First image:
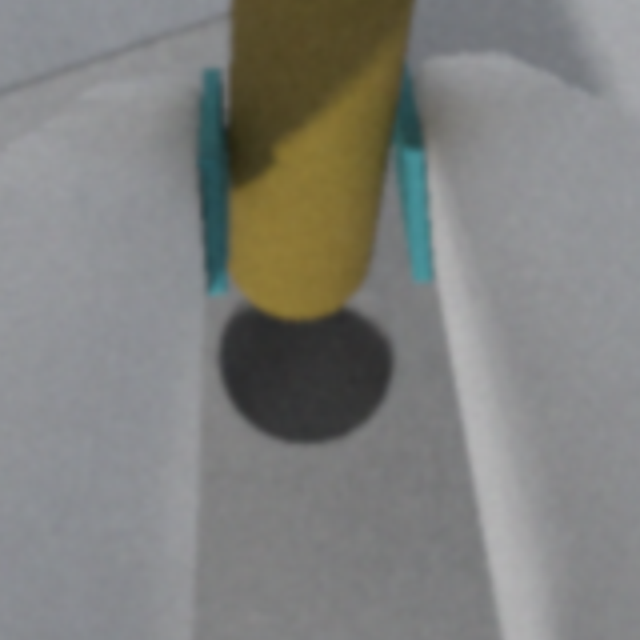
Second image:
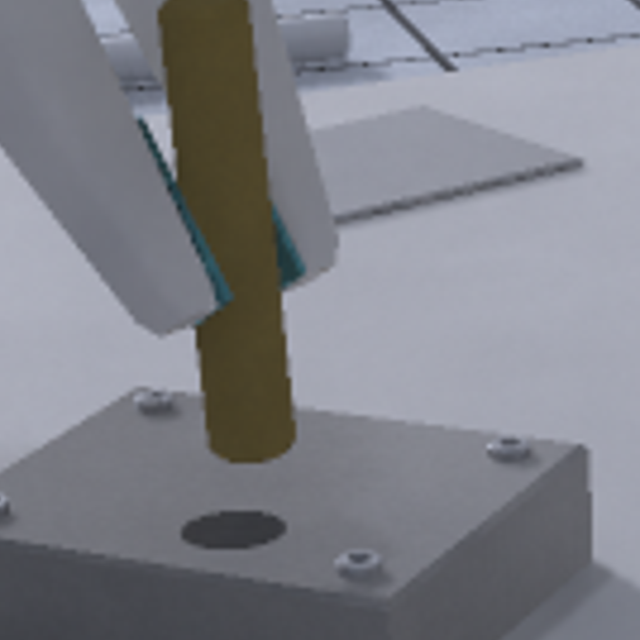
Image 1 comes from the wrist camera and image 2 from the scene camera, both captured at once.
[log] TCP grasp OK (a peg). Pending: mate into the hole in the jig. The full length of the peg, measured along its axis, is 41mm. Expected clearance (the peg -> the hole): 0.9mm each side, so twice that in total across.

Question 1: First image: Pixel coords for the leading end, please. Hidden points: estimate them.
(297, 250)
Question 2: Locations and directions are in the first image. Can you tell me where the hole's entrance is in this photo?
(306, 356)
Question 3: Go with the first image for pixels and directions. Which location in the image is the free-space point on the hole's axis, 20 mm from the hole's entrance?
(295, 242)
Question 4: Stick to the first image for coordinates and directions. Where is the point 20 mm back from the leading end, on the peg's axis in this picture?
(310, 117)
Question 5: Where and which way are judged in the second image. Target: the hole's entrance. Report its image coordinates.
(233, 530)
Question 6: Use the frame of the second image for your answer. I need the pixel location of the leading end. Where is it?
(253, 449)
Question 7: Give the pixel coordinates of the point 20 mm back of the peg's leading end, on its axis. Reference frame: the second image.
(229, 235)
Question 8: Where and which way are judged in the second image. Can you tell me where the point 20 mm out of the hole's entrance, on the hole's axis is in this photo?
(218, 317)
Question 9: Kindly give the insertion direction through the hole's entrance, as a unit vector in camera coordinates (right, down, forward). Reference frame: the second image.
[0.08, 0.95, 0.31]
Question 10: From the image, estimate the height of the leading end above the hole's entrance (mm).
8.4
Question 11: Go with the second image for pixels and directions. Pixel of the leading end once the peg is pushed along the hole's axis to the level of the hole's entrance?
(259, 538)
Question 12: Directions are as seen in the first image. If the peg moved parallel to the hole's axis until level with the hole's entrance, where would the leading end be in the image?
(302, 297)
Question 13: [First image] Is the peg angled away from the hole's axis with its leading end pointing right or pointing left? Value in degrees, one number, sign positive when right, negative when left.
-3
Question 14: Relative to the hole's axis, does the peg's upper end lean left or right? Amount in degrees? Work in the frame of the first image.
3° right
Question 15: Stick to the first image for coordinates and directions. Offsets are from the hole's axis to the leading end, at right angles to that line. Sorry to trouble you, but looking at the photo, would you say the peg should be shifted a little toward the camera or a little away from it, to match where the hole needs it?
toward
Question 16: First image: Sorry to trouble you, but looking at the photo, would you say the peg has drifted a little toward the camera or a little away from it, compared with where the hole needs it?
away
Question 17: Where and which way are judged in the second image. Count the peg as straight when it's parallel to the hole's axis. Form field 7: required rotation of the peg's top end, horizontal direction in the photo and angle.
Right, 2°
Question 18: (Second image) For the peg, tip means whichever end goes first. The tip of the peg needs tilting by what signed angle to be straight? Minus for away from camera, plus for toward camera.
+2°
